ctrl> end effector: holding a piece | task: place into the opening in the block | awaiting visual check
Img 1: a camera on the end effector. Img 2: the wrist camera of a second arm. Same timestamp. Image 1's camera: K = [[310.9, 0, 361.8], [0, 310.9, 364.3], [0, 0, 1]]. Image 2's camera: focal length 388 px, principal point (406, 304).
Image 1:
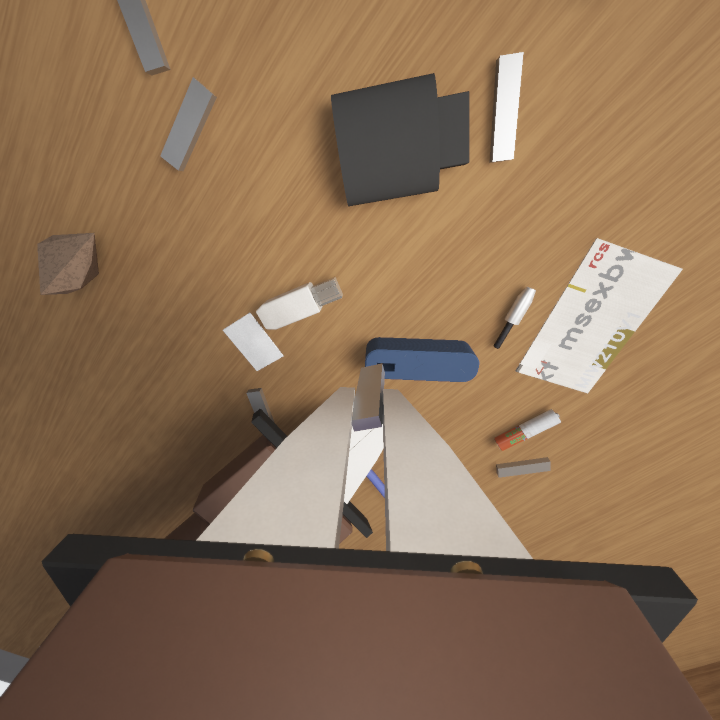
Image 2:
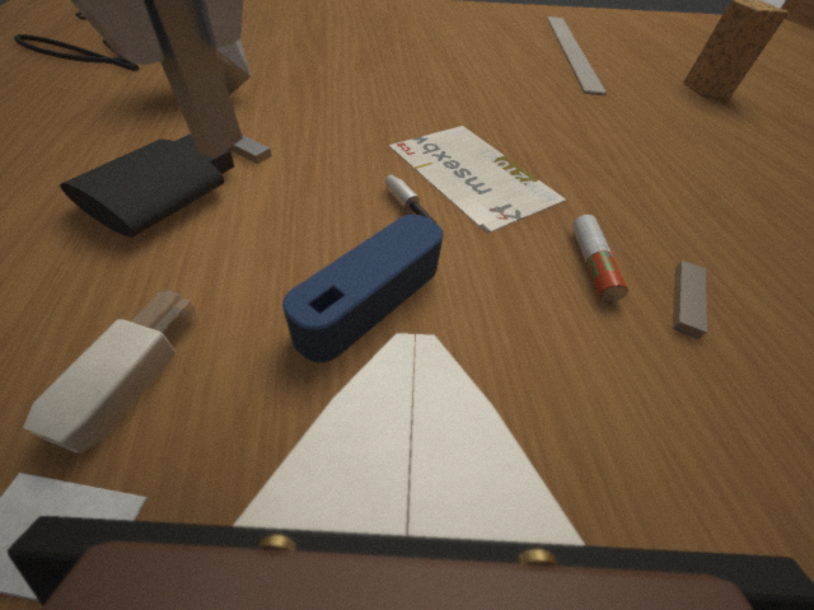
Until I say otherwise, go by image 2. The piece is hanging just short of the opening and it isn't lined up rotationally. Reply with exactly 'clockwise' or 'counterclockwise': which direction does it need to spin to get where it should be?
clockwise
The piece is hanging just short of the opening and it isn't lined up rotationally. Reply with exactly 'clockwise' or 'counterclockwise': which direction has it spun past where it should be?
counterclockwise
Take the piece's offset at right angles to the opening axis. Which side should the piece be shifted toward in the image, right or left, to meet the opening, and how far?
Right, 17.8 mm
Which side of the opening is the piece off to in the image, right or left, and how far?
Left, 17.8 mm
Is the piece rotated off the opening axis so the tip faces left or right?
right
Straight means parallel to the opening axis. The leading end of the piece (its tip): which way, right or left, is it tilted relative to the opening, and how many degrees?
Right, 3°
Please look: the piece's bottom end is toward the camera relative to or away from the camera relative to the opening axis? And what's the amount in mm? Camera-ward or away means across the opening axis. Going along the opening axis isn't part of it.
15.0 mm away
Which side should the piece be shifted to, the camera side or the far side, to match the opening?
The camera side, 15.0 mm.
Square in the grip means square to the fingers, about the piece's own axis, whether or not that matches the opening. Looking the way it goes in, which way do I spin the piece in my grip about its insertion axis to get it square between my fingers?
Clockwise
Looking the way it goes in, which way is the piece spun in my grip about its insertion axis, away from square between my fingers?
Counterclockwise
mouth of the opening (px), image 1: (385, 367)
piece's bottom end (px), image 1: (372, 370)
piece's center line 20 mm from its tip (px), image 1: (369, 394)
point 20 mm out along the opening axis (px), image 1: (386, 384)
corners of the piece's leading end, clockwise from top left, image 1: (360, 367), (382, 363), (384, 372), (363, 376)
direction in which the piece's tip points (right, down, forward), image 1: [0.09, -0.45, 0.89]
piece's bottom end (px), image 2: (221, 145)
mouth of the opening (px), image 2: (326, 299)
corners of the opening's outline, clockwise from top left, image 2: (307, 303), (333, 285), (345, 294), (319, 313)
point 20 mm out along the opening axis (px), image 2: (320, 252)
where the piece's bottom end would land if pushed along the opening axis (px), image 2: (262, 276)
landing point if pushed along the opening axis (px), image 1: (373, 333)
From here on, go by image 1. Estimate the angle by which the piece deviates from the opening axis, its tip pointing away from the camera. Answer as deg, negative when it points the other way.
0
